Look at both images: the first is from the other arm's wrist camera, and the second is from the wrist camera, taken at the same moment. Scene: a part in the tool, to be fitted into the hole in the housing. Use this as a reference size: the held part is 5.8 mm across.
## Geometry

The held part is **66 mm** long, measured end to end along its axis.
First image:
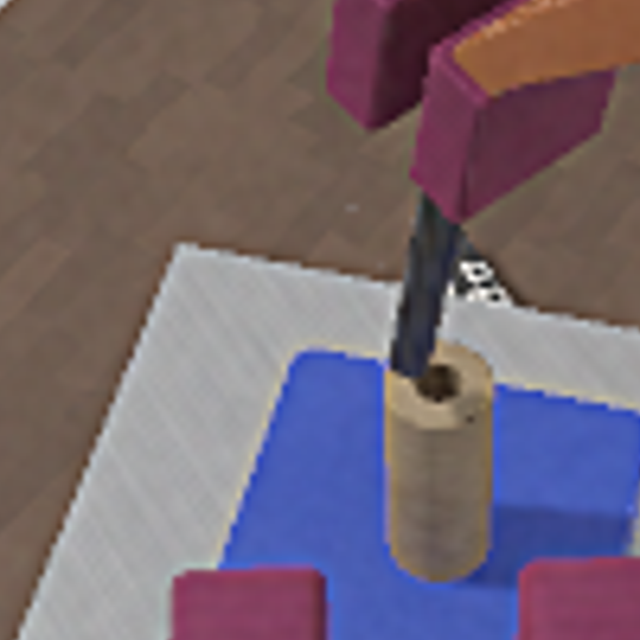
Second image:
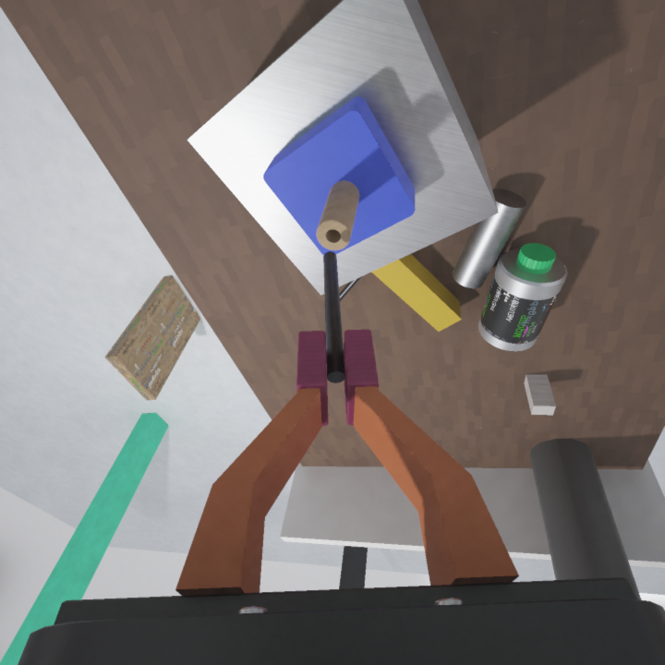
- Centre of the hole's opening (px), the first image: [438, 382]
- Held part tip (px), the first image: [410, 360]
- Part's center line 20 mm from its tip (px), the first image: [426, 279]
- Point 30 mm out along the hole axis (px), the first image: [438, 236]
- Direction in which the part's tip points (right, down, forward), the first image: [-0.10, 0.42, 0.90]
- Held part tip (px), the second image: [330, 257]
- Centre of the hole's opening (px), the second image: [333, 236]
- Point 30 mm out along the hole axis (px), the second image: [321, 277]
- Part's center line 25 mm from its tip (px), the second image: [331, 294]
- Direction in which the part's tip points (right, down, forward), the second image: [-0.03, -0.71, 0.70]
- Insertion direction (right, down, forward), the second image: [0.15, -0.70, 0.70]
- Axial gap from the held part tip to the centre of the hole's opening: 8.9 mm
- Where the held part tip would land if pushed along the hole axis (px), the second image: [333, 245]
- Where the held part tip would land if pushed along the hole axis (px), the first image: [410, 400]

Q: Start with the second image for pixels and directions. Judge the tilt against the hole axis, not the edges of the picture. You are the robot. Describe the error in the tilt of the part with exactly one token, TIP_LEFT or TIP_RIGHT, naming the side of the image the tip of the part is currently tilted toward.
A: TIP_LEFT

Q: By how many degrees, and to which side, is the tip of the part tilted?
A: 10° to the left

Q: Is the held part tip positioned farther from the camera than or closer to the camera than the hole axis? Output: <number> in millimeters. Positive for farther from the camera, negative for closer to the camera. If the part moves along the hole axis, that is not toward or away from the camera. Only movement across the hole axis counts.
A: 4.8

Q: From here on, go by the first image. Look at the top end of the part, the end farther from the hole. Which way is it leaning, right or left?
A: Right

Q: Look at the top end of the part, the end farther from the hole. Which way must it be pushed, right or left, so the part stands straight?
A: Left

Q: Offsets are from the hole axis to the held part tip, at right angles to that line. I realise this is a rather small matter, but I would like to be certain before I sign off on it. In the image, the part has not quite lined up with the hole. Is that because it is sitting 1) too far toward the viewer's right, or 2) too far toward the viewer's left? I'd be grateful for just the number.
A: 2

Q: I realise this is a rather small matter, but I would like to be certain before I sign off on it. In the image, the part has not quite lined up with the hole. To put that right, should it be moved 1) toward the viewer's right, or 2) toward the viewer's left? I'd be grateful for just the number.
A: 1
